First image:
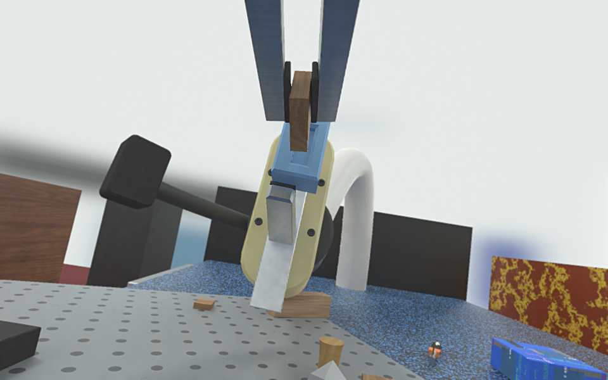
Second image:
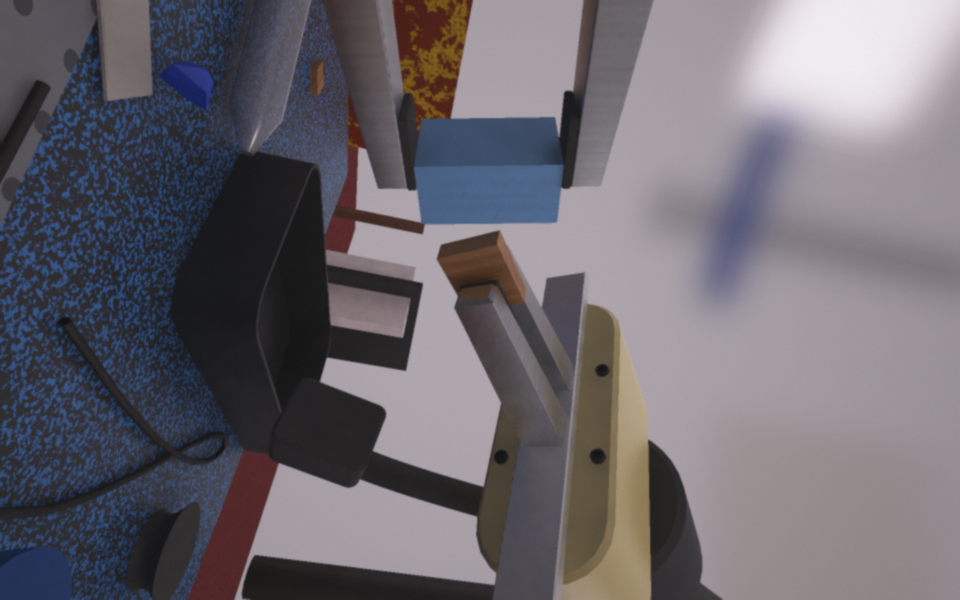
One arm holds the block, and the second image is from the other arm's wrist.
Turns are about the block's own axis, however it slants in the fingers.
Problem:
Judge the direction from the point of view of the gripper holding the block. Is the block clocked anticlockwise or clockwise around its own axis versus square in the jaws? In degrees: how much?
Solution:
clockwise, 4°
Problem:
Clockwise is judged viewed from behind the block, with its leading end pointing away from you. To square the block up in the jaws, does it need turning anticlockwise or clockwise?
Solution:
anticlockwise
